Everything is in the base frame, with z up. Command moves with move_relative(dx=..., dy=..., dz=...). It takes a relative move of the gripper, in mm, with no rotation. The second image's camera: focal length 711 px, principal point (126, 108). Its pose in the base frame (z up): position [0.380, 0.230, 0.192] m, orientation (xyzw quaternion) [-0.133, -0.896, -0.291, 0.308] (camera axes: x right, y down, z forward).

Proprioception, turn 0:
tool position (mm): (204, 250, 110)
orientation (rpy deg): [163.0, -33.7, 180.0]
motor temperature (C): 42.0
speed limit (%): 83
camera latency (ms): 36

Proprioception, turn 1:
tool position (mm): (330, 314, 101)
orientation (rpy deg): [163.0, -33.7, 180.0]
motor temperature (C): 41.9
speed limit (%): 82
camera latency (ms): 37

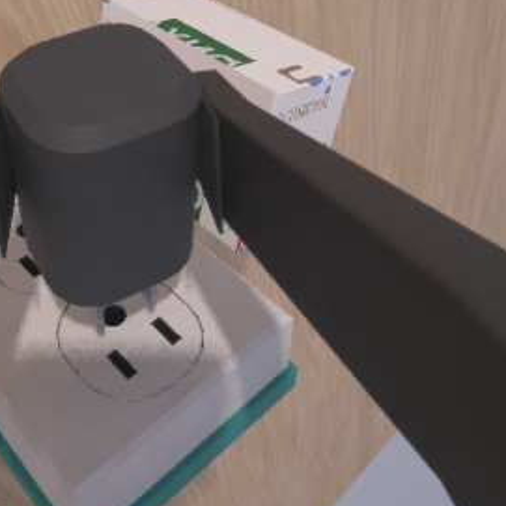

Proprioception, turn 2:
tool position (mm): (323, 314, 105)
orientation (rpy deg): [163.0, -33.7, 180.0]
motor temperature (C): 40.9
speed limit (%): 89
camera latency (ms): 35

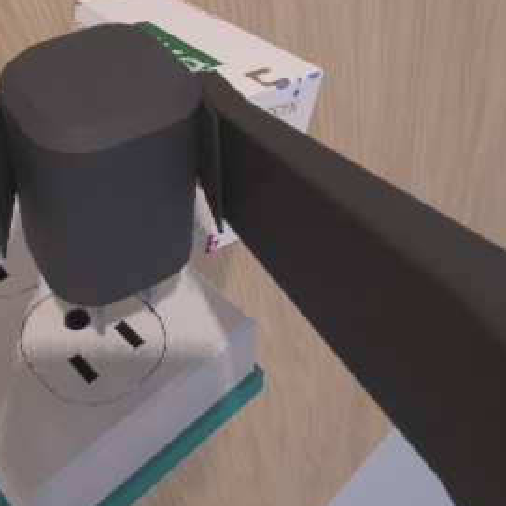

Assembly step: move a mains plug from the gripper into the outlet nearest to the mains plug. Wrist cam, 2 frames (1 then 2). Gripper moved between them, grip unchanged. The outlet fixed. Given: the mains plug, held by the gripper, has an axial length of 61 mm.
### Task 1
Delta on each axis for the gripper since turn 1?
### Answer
(-7, 0, 4)
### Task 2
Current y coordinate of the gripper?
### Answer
314
